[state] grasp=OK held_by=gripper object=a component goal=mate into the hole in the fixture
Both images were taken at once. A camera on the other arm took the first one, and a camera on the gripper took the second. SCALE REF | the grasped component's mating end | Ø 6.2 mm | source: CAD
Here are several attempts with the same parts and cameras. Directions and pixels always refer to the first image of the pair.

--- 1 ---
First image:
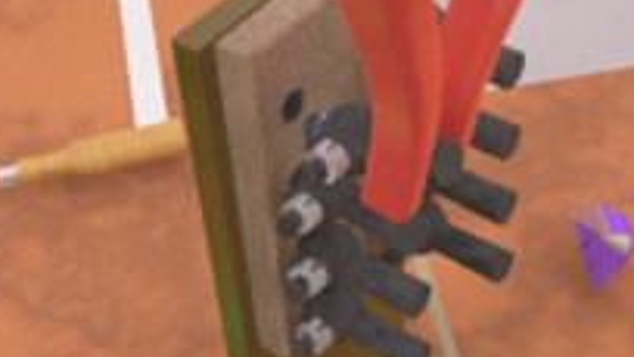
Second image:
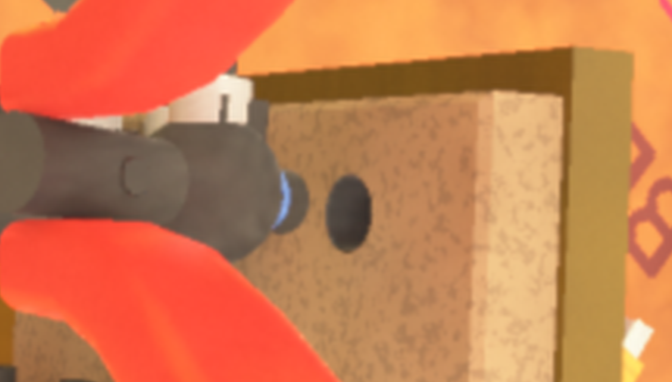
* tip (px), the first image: [313, 127]
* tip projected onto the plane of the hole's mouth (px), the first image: [291, 117]
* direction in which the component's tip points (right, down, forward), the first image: [-0.70, -0.23, 0.67]

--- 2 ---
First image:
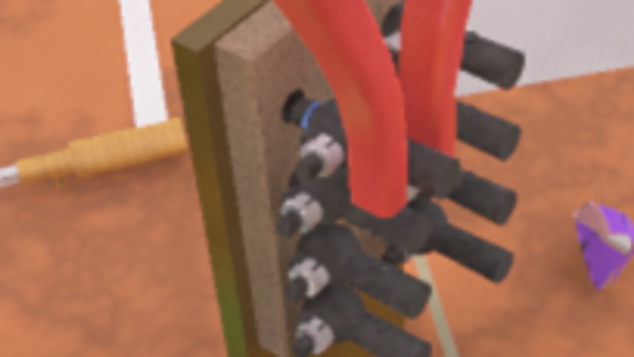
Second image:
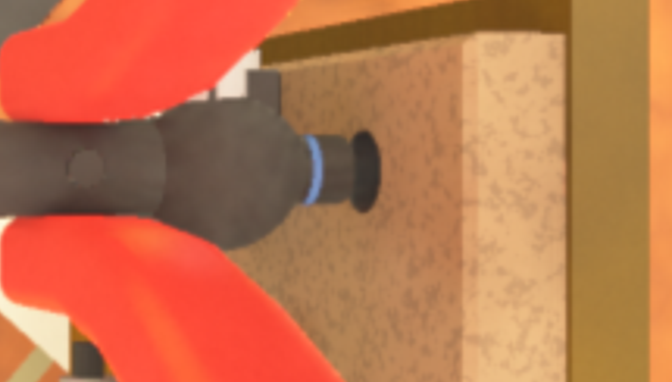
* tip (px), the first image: [300, 110]
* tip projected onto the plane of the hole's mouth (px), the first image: [292, 107]
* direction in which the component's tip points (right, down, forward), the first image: [-0.79, -0.40, 0.47]

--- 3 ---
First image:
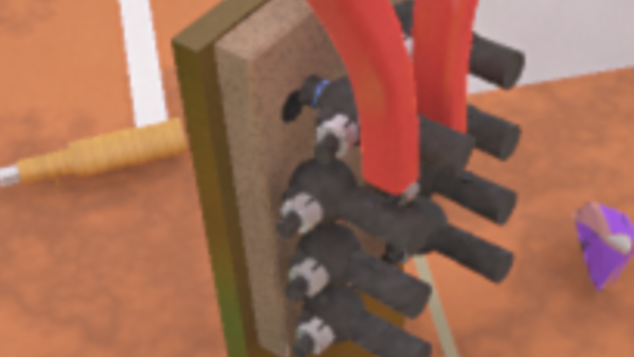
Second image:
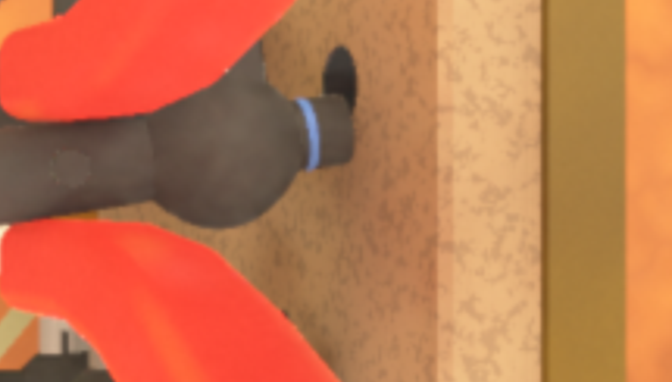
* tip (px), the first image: [306, 88]
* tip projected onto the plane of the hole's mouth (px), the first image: [303, 87]
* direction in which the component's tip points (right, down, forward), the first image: [-0.87, -0.40, 0.30]

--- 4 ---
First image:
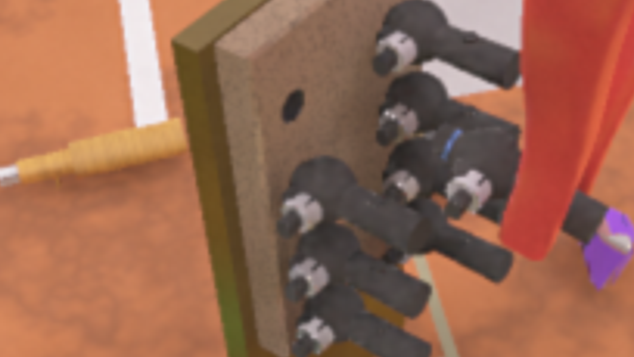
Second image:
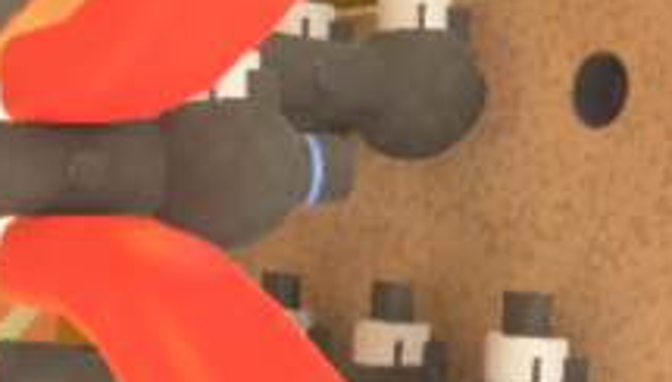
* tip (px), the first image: [437, 136]
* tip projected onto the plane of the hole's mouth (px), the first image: [324, 85]
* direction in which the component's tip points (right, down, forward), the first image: [-0.83, -0.49, 0.27]

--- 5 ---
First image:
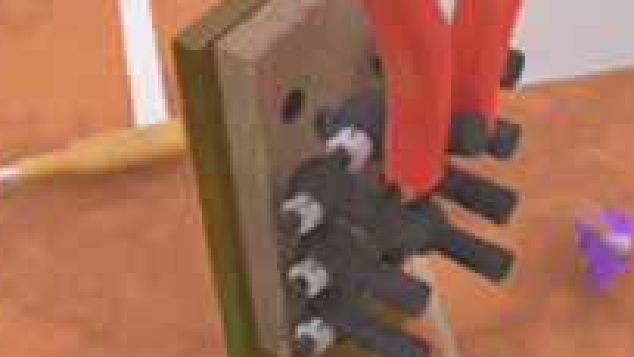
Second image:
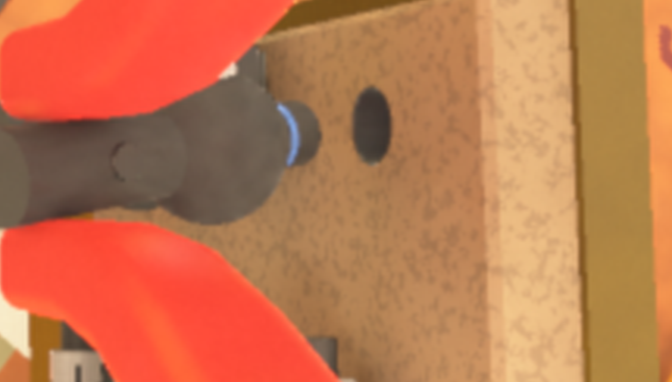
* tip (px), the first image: [322, 122]
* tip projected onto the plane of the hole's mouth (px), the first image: [294, 109]
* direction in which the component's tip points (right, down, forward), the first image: [-0.80, -0.11, 0.59]
